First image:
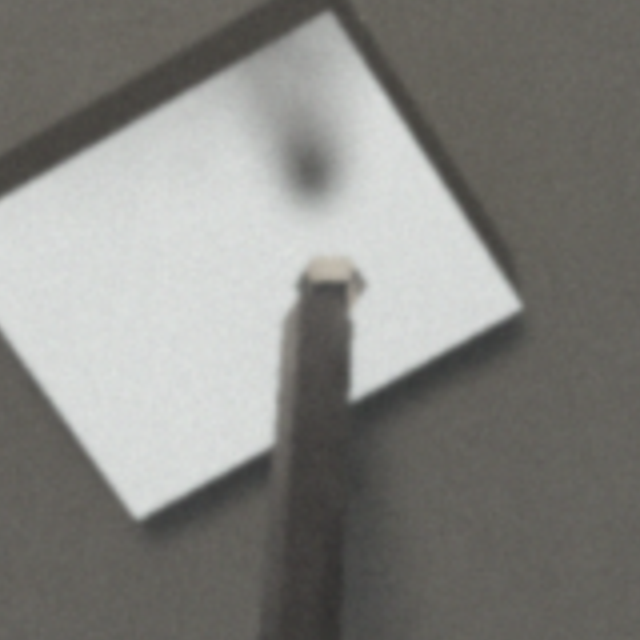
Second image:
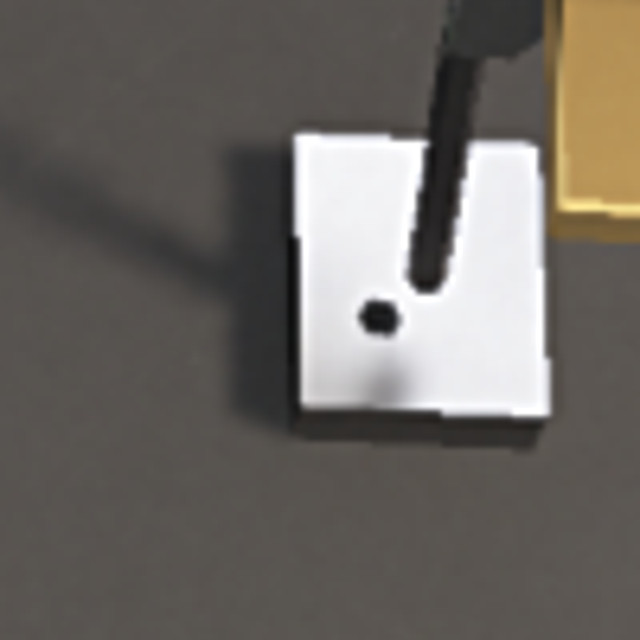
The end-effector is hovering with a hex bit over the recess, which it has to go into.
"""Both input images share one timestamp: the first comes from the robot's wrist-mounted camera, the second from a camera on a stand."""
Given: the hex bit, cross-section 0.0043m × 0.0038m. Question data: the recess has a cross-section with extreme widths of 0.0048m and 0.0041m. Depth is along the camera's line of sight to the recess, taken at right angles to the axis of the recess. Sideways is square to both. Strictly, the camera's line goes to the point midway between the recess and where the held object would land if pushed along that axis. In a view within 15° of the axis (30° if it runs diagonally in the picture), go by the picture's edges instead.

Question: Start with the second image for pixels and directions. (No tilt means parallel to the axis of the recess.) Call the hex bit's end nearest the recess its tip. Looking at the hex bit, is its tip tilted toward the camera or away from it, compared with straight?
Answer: toward
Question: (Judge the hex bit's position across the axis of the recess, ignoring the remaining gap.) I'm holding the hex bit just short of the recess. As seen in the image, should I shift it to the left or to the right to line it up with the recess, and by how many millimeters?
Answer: To the left, 3.0 mm
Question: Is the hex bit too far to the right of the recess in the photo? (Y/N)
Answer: Y
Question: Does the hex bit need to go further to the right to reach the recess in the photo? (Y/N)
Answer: N
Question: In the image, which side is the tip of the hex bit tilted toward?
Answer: Right
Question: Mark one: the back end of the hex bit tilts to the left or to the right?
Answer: left
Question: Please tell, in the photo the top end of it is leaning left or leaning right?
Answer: left
